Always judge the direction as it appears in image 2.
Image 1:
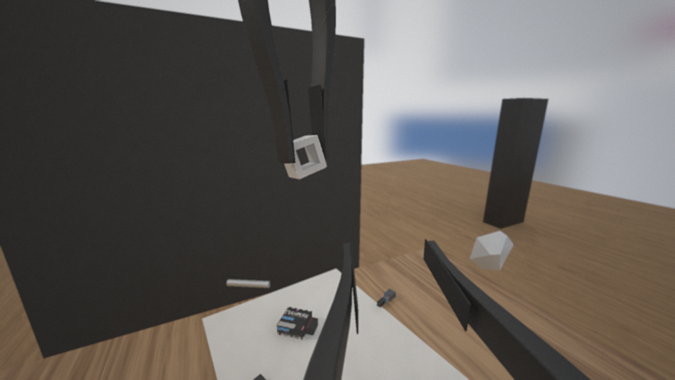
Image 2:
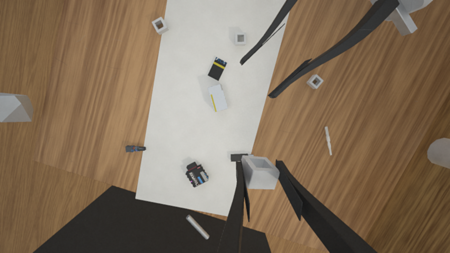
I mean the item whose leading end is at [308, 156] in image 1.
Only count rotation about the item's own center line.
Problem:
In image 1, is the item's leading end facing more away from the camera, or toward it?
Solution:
toward

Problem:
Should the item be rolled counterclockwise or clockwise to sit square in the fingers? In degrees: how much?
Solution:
15 degrees clockwise

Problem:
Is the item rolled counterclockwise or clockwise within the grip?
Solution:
counterclockwise
